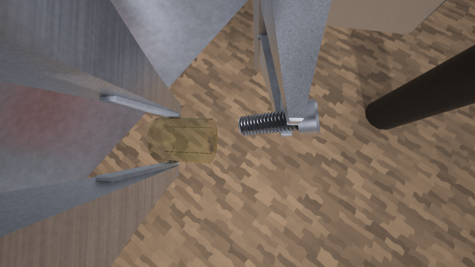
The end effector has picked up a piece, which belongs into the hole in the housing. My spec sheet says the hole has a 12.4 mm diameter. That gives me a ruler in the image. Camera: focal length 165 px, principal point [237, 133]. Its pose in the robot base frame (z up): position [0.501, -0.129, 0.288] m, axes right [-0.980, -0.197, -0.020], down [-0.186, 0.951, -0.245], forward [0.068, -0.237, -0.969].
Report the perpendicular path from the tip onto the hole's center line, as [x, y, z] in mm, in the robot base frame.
[-0.1, 13.4, 18.9]
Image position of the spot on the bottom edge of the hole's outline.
[211, 153]
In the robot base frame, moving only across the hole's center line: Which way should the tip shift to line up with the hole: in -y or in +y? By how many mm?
+y, 13.4 mm
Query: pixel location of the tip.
[242, 126]
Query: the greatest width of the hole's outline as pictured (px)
26 px
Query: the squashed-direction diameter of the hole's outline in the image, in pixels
7 px
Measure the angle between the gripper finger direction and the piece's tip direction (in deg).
88.7 deg
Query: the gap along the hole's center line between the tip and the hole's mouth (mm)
12.0 mm
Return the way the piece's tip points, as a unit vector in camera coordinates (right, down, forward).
[-0.89, 0.09, 0.45]
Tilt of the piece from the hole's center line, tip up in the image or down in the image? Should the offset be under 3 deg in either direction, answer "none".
down
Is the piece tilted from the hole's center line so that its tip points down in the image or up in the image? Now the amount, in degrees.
down, 6.6 deg
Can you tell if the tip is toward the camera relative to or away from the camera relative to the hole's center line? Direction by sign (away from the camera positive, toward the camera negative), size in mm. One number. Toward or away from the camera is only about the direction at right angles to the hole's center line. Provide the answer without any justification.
21.7
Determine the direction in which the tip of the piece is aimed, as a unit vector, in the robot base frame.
[0.89, 0.15, -0.44]
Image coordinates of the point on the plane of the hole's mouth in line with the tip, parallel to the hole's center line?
[222, 125]
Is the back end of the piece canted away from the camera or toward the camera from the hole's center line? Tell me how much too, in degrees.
toward, 19.9 deg
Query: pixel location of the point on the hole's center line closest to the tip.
[237, 141]
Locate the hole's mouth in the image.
[212, 140]
